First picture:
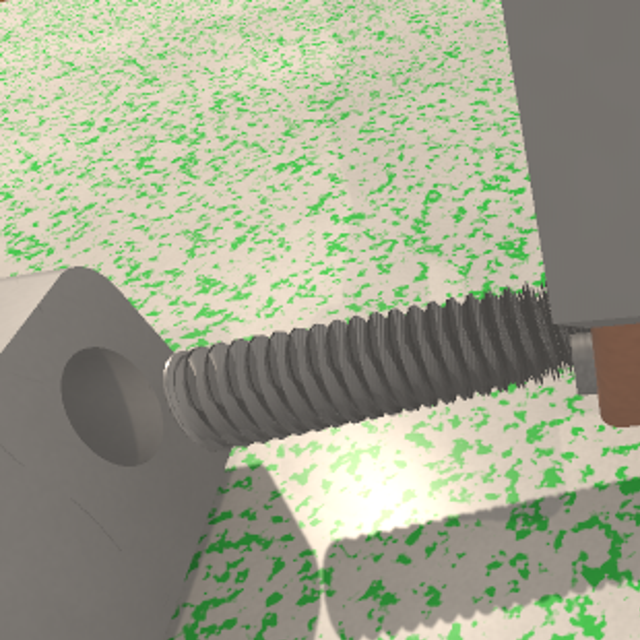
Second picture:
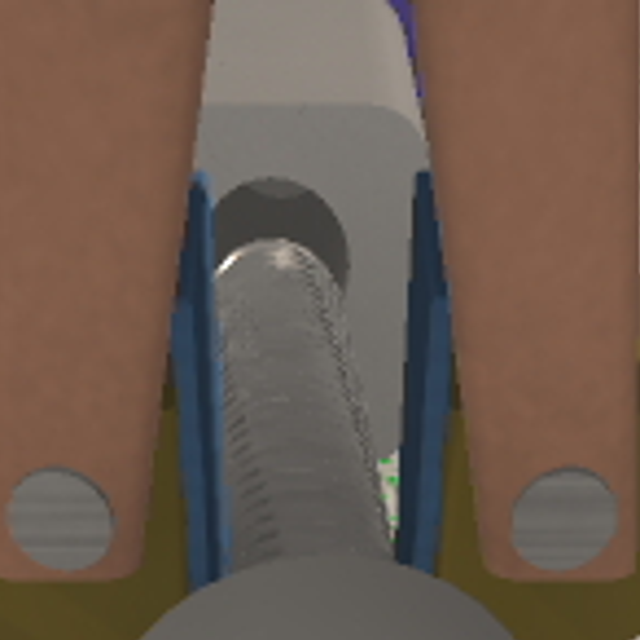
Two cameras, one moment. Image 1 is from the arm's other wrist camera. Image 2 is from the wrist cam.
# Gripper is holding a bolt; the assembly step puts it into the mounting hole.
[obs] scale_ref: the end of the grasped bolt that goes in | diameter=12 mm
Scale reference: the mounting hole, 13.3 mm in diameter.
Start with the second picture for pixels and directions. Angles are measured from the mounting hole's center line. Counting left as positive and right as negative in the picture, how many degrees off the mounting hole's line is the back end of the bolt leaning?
-3°

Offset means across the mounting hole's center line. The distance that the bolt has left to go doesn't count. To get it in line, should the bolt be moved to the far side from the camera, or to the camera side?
To the camera side, 1.2 mm.

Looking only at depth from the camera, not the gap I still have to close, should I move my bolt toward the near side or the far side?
Toward the near side.
